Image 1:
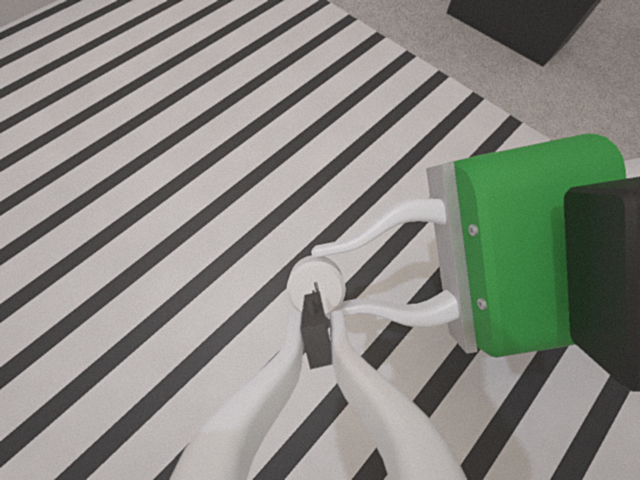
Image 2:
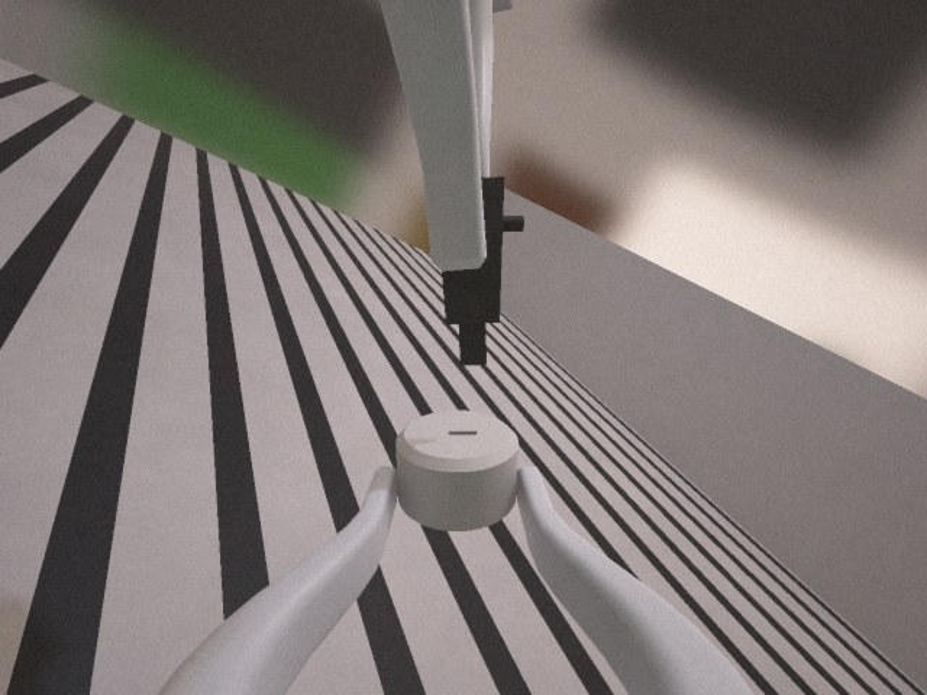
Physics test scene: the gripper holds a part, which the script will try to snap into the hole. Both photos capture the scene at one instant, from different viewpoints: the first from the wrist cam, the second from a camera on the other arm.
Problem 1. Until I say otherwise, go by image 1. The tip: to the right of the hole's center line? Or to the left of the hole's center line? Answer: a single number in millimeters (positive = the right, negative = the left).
-1

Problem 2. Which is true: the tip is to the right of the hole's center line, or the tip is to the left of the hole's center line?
Left

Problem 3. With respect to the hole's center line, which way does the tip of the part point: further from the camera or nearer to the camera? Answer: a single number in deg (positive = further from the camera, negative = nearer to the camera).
-2

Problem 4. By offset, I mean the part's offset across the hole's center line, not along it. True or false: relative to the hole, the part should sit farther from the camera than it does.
True

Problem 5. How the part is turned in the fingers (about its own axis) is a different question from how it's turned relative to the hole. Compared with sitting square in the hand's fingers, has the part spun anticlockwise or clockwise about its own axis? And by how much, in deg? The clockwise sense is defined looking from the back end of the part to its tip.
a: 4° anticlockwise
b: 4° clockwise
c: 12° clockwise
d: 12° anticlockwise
d

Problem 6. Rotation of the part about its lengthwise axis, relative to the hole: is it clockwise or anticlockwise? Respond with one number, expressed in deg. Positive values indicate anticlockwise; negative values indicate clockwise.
1

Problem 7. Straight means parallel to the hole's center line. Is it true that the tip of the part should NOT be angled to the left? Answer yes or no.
yes

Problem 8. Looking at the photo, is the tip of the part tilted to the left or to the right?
To the left.
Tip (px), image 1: (314,296)
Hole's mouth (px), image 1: (316,288)
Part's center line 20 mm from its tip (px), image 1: (315,317)
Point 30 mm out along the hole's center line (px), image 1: (317,314)
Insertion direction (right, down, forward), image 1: [-0.01, -0.15, 0.99]
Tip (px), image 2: (473,364)
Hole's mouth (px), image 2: (462,432)
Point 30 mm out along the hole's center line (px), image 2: (463,305)
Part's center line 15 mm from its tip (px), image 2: (471,298)
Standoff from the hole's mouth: 16 mm
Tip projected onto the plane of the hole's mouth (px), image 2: (472,431)
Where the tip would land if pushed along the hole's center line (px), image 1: (314,284)
